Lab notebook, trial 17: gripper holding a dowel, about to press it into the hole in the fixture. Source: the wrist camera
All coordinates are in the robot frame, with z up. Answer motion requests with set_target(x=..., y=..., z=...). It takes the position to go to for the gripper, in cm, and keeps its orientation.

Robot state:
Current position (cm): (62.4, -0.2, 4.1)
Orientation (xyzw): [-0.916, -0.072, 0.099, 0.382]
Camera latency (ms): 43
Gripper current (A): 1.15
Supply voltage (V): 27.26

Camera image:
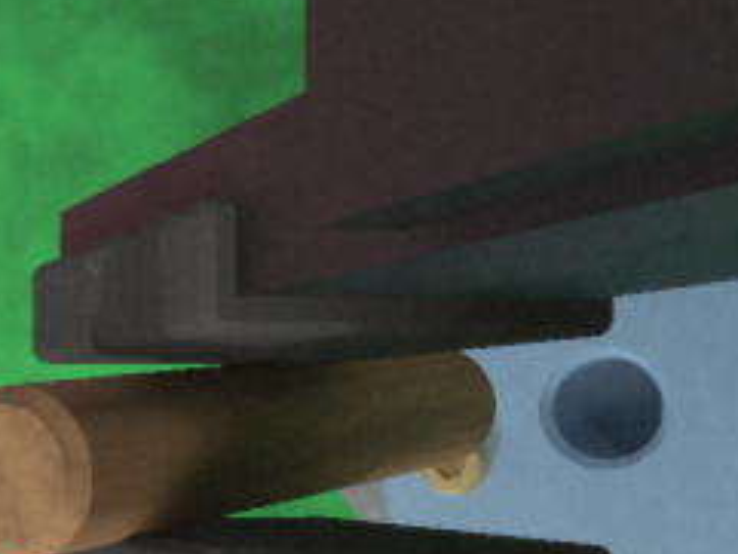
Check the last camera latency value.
43 ms

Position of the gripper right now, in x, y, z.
(62.4, -0.2, 4.1)
